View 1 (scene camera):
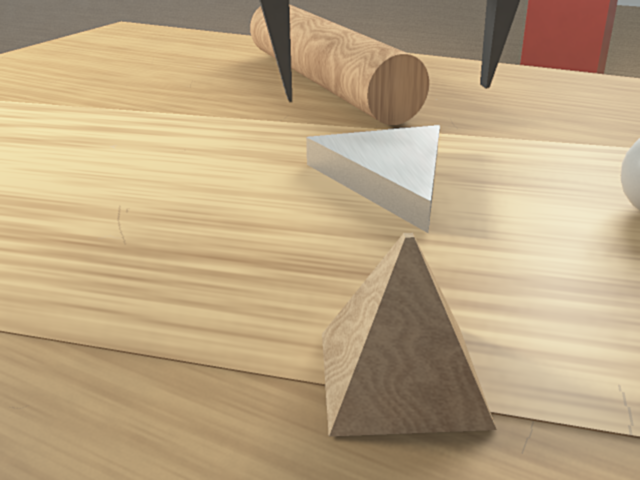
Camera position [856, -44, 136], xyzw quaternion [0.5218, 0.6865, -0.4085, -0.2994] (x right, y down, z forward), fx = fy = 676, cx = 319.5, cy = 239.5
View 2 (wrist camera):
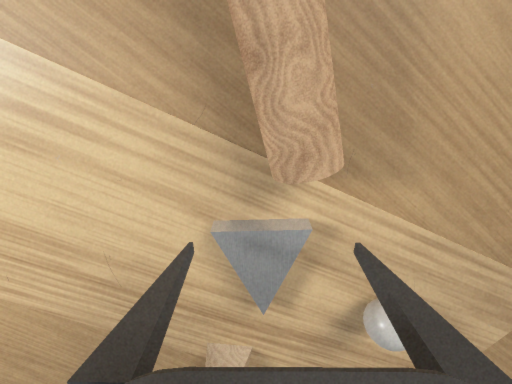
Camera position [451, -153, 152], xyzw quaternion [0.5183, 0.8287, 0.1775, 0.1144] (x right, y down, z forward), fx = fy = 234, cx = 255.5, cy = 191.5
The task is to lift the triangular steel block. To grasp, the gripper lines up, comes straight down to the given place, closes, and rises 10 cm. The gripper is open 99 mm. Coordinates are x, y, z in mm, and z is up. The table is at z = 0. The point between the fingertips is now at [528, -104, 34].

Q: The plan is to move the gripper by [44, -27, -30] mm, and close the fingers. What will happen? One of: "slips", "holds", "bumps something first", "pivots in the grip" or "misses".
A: bumps something first
